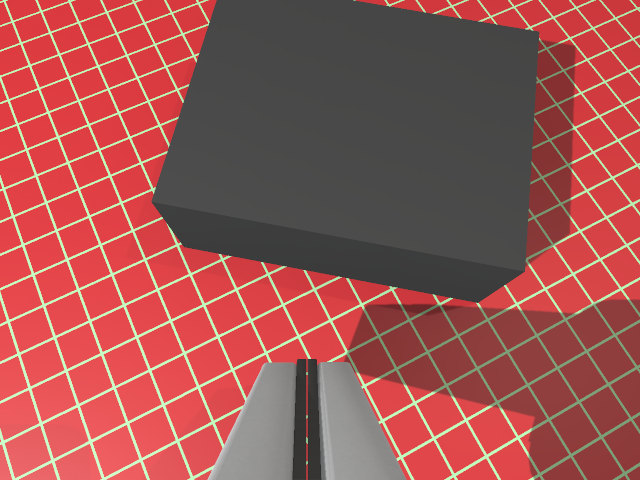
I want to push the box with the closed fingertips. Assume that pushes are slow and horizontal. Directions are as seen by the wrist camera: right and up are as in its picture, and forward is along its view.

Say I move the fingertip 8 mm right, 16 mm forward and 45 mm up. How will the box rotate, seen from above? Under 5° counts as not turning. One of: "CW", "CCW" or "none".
none
